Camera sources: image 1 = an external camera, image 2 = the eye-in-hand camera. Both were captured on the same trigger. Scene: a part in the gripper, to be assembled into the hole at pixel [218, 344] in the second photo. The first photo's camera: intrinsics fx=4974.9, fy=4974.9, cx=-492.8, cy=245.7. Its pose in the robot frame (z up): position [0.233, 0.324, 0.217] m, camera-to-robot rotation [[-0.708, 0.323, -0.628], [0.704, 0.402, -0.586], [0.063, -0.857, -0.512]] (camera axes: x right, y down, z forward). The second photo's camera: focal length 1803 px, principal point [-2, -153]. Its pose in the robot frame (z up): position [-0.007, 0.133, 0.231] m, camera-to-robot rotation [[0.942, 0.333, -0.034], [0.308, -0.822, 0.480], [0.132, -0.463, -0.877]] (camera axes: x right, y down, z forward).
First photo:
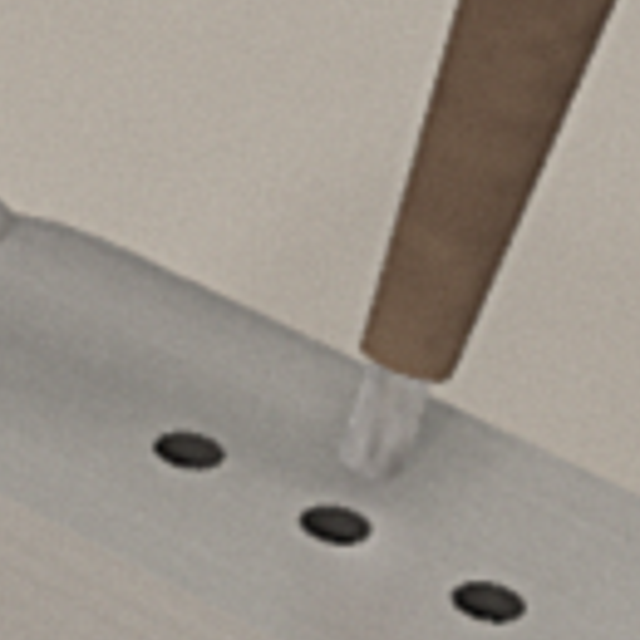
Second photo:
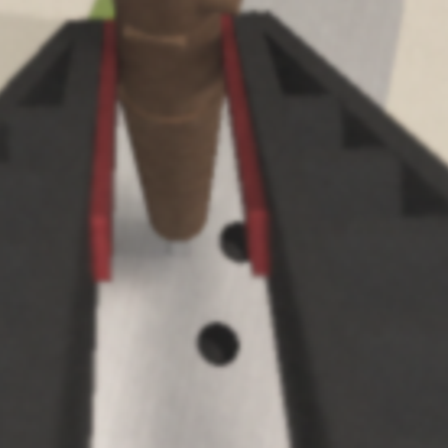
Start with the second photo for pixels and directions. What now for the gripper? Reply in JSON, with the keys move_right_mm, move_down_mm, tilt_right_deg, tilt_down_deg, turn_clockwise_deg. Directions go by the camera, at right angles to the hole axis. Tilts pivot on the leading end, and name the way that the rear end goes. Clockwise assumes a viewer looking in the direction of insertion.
{"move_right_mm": 3.5, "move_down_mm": 9.9, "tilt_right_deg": 13, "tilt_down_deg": 6, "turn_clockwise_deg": 0}
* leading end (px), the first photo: [368, 464]
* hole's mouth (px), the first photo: [189, 451]
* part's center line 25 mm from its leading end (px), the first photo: [506, 79]
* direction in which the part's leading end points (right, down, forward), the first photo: [-0.26, 0.90, 0.35]
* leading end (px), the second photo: [179, 240]
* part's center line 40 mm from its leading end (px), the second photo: [169, 57]
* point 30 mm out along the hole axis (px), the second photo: [304, 264]
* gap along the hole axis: 0.6 mm
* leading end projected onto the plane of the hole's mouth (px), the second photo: [178, 242]
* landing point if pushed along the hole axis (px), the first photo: [367, 473]
